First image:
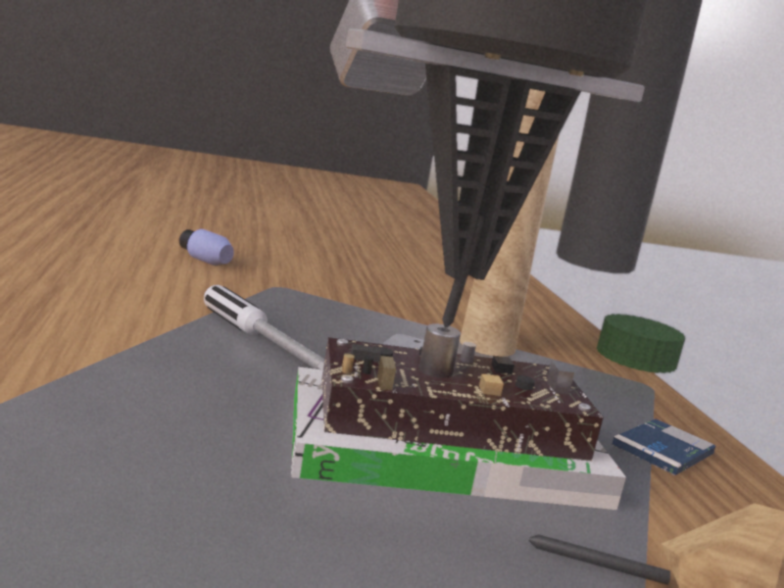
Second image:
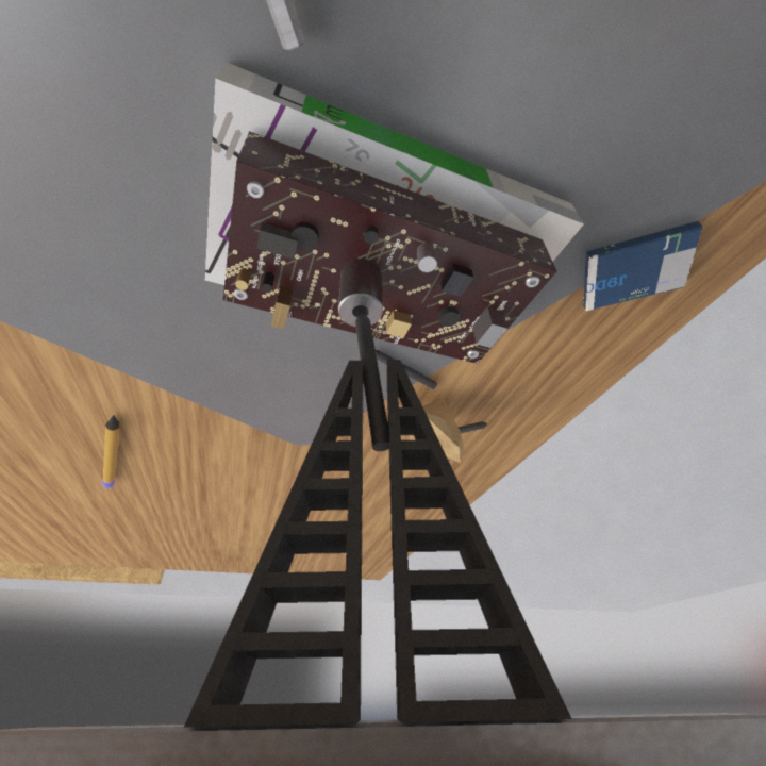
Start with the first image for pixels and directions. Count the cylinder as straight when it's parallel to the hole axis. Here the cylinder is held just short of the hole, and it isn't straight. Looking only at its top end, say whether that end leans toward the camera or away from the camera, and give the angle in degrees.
Away from the camera, 3.3°

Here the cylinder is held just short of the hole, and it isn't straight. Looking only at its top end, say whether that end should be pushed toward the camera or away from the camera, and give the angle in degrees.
Toward the camera, 3.3°

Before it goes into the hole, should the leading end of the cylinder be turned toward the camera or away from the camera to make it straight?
away

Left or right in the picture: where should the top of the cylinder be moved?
Left

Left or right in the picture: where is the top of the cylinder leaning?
Right

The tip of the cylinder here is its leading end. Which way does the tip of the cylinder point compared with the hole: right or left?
Left
